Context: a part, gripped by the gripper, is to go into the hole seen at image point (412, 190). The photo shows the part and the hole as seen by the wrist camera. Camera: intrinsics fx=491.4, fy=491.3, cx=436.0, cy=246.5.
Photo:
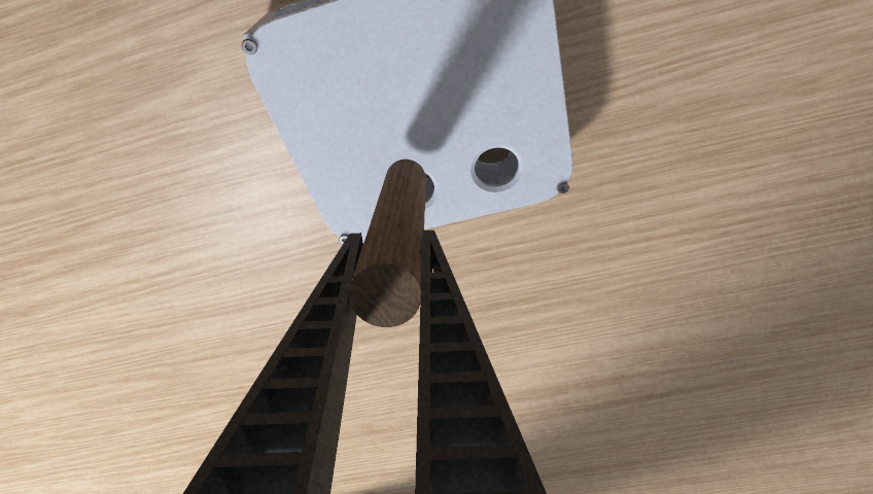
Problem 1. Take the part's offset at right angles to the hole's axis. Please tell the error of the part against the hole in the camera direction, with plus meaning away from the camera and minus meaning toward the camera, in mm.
-13.6 mm

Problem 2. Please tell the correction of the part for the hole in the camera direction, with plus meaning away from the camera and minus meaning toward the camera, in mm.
+13.6 mm

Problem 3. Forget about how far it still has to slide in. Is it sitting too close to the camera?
Yes

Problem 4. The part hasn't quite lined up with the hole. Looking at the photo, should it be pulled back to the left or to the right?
It should be pulled back to the right.

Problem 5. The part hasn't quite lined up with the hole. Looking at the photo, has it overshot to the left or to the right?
It has overshot to the left.

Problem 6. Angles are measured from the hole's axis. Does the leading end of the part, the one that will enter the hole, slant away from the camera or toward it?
away
